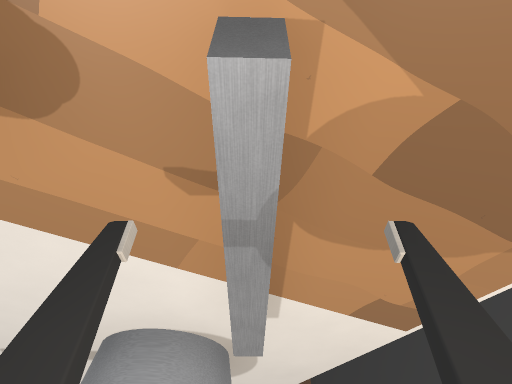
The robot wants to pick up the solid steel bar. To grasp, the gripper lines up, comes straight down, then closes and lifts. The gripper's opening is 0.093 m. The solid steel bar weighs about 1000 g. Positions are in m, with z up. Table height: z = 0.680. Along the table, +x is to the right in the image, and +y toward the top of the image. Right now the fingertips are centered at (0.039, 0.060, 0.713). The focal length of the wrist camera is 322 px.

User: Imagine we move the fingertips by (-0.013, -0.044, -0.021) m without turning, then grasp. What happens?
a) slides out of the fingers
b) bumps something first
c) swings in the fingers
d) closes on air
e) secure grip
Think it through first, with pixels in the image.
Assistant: Open fingertips: (144, 247) and (323, 247)
Their height above the table: 0.012 m
Way in: clear.
The fingers overlap it by 0.019 m from their tips.
Width at the pads: 0.021 m
Once gripped, the pads press on it head-on.
Weight: about 1000 g
Center of mass: (249, 252), 0.001 m horizontally from the middle of where it's gripped
The pads can hold that.
Answer: e

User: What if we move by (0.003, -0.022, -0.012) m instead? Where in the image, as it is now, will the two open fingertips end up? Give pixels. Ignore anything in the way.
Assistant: (163, 235) and (371, 235)

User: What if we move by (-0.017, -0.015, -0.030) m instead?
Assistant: (126, 195) and (323, 195)
